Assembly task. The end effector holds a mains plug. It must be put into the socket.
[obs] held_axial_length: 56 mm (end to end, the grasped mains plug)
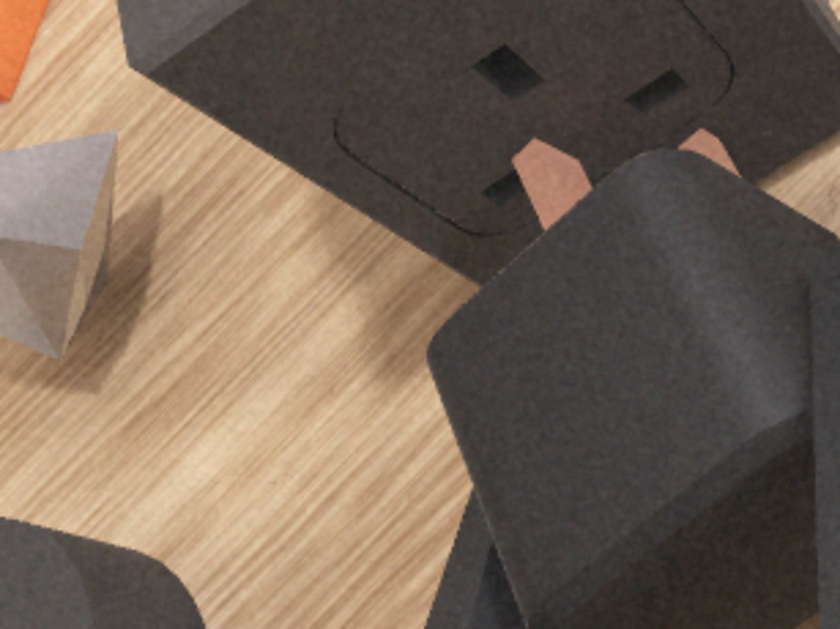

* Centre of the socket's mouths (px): (543, 104)
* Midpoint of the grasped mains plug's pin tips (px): (583, 177)
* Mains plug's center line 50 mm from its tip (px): (750, 512)
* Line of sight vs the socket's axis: 50°
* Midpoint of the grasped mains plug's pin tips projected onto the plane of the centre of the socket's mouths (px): (574, 154)
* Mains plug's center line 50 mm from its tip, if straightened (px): (721, 529)
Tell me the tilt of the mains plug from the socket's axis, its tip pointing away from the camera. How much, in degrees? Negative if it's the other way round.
1
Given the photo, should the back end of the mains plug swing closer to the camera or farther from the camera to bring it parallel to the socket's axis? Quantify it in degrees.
Farther, 1°
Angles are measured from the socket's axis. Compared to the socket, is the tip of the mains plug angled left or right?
Left.
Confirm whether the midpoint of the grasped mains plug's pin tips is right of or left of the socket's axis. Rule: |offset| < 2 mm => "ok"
ok
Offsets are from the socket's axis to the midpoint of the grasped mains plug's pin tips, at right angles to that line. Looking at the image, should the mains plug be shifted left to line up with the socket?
Yes
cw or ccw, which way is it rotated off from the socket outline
ccw
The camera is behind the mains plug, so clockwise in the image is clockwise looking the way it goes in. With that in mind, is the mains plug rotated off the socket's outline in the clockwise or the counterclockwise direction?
It's rotated off in the counterclockwise direction.
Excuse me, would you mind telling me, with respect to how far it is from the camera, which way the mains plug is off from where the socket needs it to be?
Too far from the camera
